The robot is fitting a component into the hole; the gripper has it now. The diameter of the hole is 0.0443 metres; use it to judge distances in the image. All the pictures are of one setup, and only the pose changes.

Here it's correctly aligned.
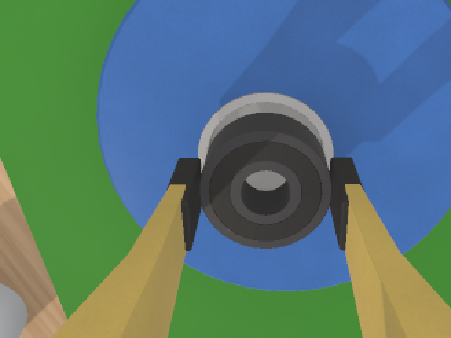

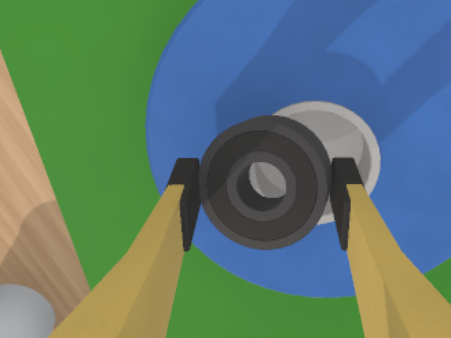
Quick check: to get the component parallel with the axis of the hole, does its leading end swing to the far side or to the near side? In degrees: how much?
15° to the near side

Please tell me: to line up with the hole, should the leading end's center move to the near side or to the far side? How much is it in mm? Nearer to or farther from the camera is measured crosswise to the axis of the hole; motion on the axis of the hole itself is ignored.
2.6 mm to the far side

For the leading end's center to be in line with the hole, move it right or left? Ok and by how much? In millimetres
15.5 mm right

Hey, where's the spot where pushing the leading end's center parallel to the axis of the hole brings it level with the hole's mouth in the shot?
(271, 165)

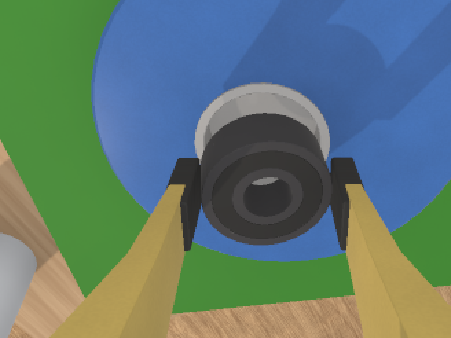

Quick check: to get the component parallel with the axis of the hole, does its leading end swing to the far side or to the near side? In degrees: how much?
0°

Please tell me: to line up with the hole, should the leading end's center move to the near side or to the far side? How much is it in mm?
0.0 mm

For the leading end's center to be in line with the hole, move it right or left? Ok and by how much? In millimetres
0.0 mm

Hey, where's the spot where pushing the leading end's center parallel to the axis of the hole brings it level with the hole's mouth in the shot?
(262, 145)

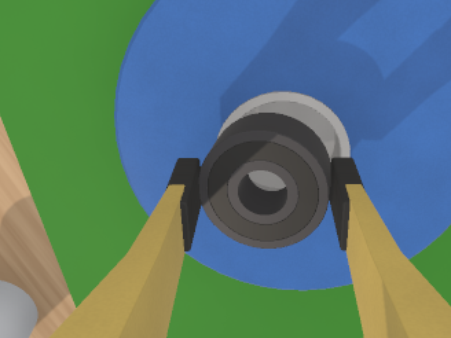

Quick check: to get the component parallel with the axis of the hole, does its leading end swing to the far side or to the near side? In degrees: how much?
0°

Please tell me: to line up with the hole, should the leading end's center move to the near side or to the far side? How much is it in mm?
0.1 mm to the near side

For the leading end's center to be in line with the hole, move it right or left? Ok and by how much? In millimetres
4.8 mm right

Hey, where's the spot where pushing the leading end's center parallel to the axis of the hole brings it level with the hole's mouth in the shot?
(270, 158)

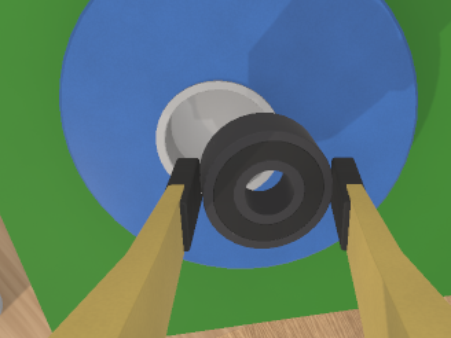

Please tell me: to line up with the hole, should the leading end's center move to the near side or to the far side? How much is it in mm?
1.4 mm to the far side

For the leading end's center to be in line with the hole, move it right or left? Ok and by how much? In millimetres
16.0 mm left

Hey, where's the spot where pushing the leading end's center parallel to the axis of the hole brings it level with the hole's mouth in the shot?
(259, 141)
